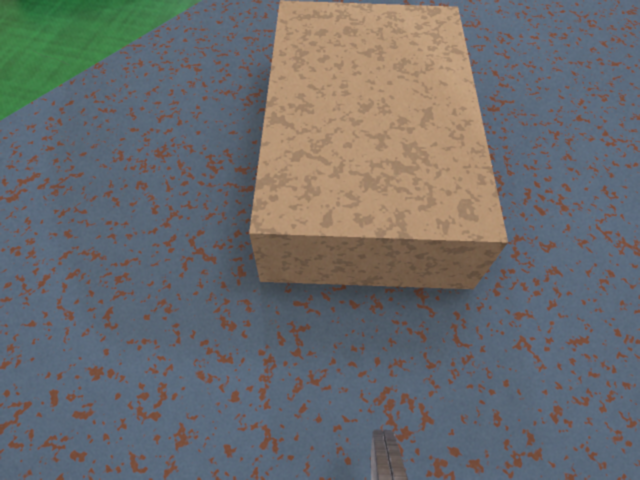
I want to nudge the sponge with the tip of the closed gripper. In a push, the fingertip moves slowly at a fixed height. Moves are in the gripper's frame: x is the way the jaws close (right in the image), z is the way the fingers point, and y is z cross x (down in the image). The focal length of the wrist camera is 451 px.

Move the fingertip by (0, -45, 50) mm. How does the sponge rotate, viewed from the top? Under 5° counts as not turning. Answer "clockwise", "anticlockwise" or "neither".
neither
